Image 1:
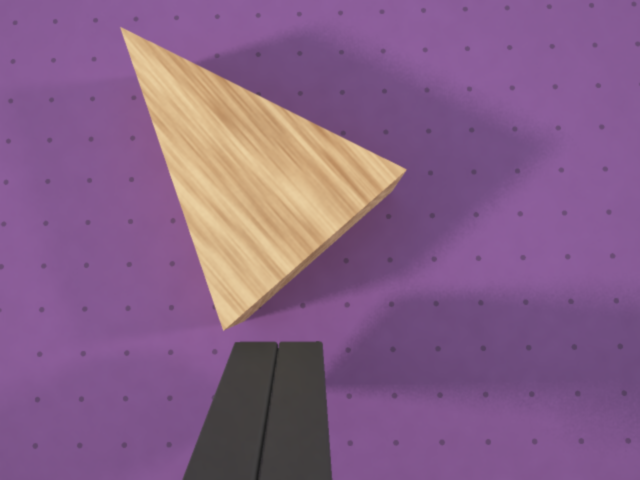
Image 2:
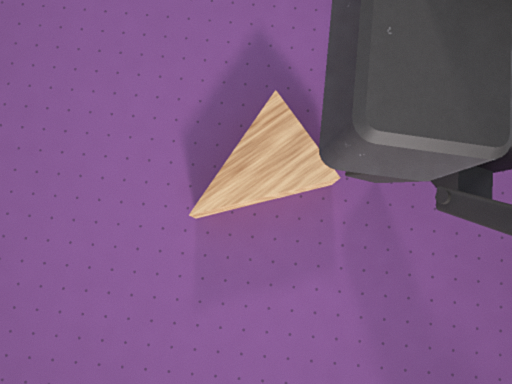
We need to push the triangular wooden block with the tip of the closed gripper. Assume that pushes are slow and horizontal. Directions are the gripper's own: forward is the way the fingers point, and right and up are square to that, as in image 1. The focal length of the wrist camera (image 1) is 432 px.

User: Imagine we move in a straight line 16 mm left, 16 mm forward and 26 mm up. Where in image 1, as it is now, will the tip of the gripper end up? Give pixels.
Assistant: [203, 231]

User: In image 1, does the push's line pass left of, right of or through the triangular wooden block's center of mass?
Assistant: Left of it

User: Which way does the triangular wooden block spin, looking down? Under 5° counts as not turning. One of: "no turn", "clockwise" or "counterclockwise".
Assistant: clockwise
